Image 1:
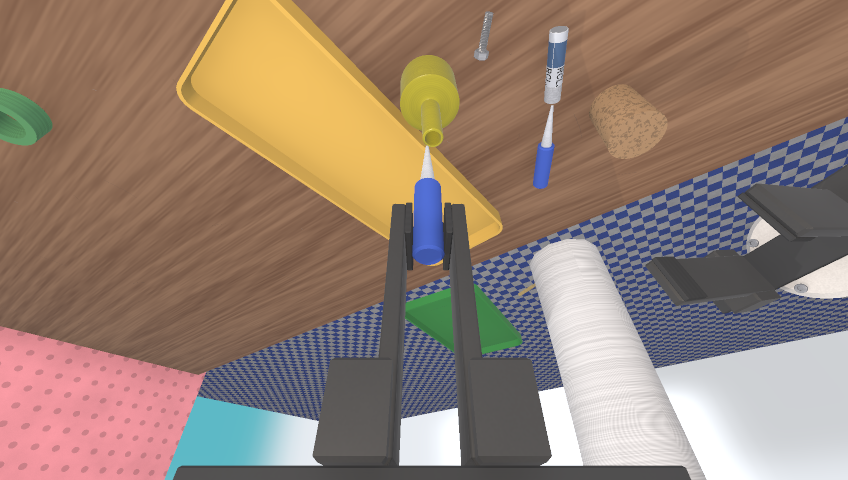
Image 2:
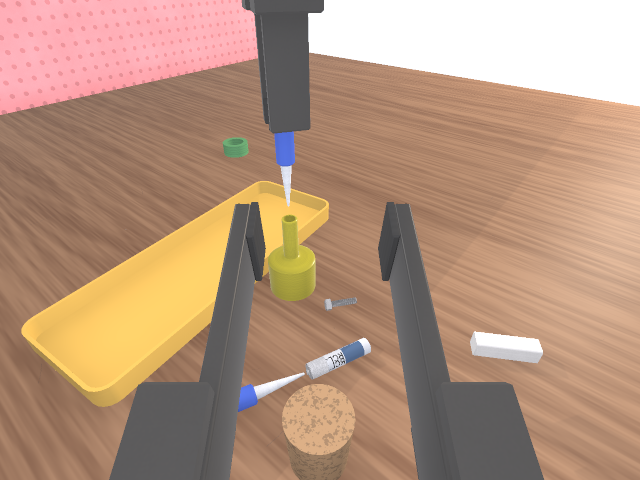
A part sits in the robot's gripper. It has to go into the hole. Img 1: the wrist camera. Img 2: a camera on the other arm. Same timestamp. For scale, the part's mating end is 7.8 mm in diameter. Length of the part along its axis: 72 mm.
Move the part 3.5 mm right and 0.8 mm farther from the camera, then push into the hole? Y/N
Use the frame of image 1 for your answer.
Yes. It's already straight, so go ahead.
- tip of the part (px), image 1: (427, 146)
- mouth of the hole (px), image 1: (433, 138)
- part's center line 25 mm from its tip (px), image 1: (427, 177)
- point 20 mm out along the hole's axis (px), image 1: (435, 160)
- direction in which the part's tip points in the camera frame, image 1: [0.00, -0.76, 0.65]
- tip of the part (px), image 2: (288, 205)
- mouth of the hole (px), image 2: (289, 218)
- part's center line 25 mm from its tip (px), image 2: (286, 173)
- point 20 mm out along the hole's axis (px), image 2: (288, 193)
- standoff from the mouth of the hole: 8.5 mm
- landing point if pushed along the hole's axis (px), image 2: (289, 215)
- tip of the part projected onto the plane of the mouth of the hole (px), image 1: (426, 137)

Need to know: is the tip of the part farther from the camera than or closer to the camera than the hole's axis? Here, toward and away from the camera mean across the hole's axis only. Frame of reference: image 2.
farther
